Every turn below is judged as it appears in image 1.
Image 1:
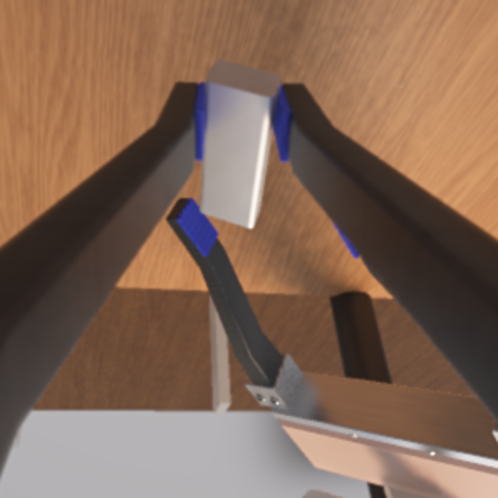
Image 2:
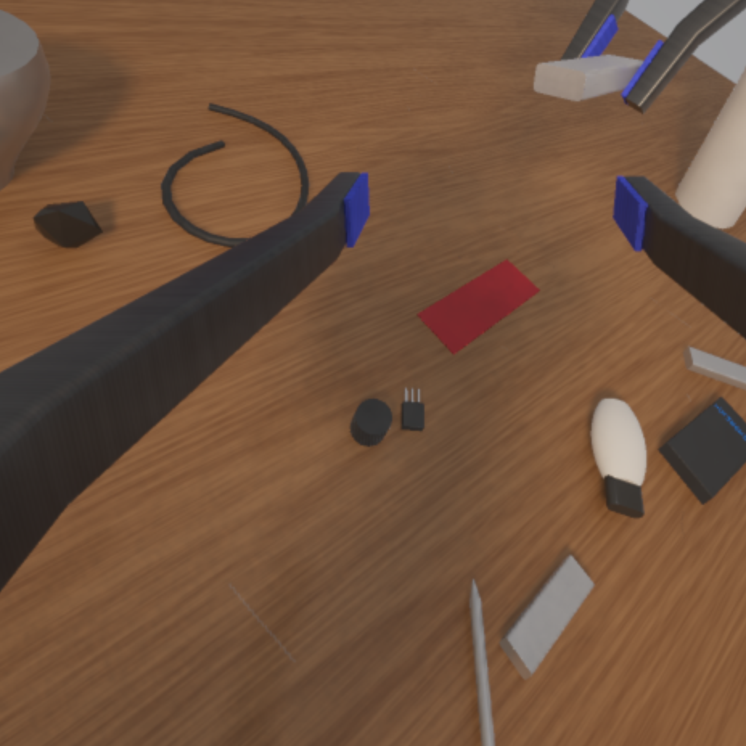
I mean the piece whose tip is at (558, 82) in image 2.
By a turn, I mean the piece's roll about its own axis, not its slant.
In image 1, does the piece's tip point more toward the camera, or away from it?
away
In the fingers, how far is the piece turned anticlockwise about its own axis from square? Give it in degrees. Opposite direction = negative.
-18
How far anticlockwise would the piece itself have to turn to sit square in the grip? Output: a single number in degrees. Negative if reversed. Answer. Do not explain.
18
